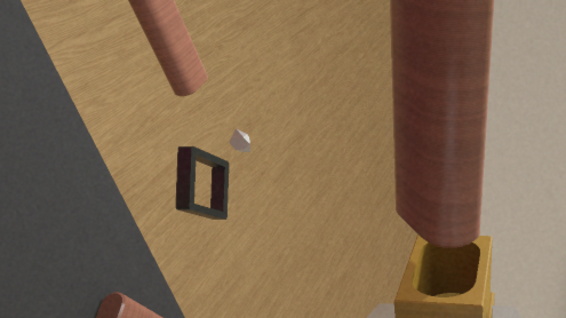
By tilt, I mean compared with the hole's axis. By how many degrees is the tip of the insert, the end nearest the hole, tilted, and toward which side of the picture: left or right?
1.9° to the left
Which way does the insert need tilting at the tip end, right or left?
Right
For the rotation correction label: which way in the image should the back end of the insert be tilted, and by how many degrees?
Left, 1.9°
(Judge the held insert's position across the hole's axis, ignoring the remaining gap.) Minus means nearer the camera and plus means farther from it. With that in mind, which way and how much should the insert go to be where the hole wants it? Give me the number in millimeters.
-11.7 mm
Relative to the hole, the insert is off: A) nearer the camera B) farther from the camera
B
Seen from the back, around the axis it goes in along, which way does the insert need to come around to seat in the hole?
Clockwise
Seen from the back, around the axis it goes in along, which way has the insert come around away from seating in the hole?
Counterclockwise
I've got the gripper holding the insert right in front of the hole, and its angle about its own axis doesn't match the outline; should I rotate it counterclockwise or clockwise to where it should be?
Rotate it 34.7° clockwise.
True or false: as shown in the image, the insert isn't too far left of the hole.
False
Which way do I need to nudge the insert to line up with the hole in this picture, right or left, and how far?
Right, 3.0 mm
